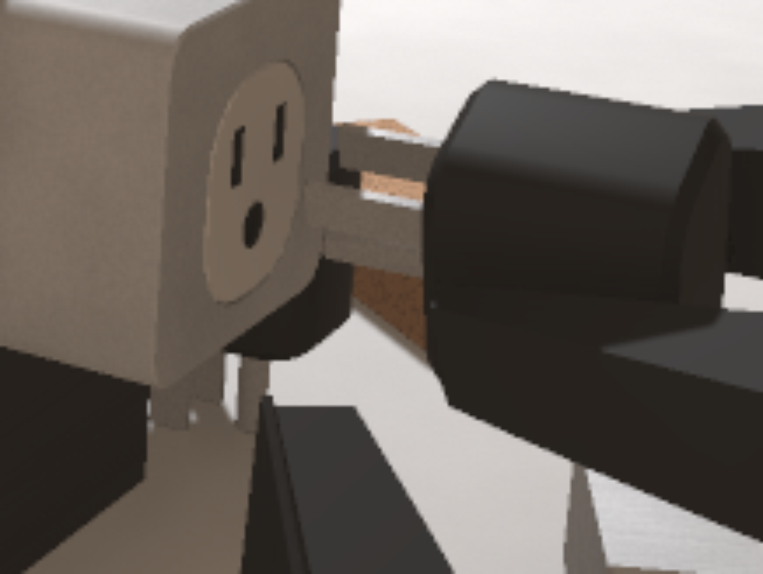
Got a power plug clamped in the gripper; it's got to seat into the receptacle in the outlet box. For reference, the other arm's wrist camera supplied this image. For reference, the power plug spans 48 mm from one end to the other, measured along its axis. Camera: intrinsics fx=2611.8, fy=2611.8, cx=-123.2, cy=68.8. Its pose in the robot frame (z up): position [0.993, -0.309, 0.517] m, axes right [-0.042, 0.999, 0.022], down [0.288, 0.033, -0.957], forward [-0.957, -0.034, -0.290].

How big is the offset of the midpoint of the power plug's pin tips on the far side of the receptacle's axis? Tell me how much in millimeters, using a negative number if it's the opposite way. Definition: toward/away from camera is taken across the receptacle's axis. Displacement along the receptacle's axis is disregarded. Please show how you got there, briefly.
Leading end at [324, 204], receptacle at [256, 182]
Gap along the axis ≈ 8.0 mm
Pushed straight in, it lands at [267, 192]
Its miss has a component of 13.3 px away from the camera
Scale that way ≈ 2.95 px/mm
Offset = 13.3 / 2.95 = 4.5 mm
Final answer: 4.5

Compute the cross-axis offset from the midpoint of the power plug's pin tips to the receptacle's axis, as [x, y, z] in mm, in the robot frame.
[3.3, -2.0, 2.5]

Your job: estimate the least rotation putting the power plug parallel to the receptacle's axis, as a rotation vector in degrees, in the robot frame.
[0, 0, -4]

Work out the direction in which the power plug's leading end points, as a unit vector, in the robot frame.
[-0.45, -0.89, 0.00]

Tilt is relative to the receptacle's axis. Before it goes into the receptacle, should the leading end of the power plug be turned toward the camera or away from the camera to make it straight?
away

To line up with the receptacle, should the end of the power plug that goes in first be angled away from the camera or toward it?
away

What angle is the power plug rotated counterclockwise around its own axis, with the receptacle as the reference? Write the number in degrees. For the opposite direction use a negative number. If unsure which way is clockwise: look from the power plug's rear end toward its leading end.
20

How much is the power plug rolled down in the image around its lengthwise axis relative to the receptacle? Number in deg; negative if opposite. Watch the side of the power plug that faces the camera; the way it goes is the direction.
20

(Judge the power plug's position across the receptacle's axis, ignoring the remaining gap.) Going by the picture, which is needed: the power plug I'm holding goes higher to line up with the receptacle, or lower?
higher

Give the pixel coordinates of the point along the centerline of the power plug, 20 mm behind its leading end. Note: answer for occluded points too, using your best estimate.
[474, 233]

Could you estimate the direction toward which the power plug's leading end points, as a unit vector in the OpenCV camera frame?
[-0.87, -0.16, 0.46]

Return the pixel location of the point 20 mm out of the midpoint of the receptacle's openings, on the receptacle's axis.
[401, 213]
